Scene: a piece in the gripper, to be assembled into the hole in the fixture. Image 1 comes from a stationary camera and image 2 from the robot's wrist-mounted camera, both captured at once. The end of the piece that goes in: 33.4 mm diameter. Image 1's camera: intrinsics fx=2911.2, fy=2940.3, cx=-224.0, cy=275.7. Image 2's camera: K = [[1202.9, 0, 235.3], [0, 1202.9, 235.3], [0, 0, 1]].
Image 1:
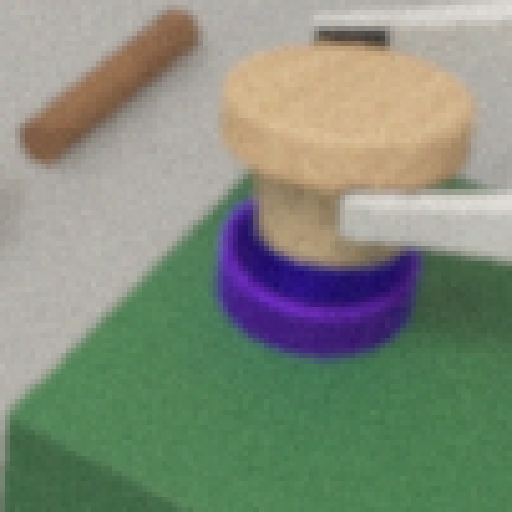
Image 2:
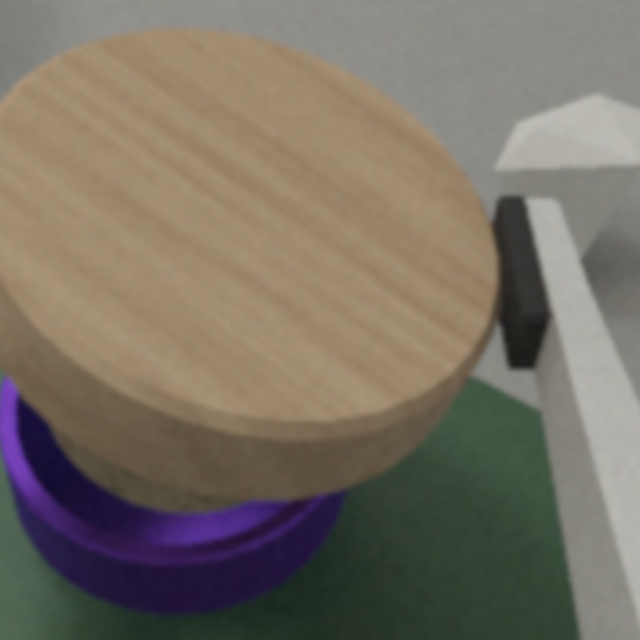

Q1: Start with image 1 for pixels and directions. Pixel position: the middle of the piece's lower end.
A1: [333, 233]
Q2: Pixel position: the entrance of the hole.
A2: [320, 248]
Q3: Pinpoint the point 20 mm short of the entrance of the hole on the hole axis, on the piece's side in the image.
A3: [334, 167]
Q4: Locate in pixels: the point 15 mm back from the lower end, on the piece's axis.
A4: [341, 161]
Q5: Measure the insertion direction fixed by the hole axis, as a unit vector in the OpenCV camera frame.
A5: [-0.01, 0.75, 0.66]
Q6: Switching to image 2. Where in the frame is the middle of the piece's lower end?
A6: [176, 392]
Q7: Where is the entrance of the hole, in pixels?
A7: [176, 397]
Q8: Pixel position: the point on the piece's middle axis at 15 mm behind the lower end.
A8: [211, 302]
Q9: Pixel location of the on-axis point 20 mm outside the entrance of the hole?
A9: [169, 274]
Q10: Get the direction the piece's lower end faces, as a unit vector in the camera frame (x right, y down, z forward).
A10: [-0.26, 0.66, 0.71]
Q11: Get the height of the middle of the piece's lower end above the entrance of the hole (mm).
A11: 3.7
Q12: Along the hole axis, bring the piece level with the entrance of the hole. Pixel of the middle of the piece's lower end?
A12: [177, 412]
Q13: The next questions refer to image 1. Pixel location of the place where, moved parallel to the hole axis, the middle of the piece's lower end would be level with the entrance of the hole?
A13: [330, 248]
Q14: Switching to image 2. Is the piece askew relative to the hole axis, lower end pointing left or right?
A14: left
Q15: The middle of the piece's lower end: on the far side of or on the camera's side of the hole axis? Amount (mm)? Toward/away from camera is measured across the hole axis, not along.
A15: 1.9 mm to the camera's side
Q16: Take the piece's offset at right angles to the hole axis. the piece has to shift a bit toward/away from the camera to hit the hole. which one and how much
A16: away, 1.9 mm
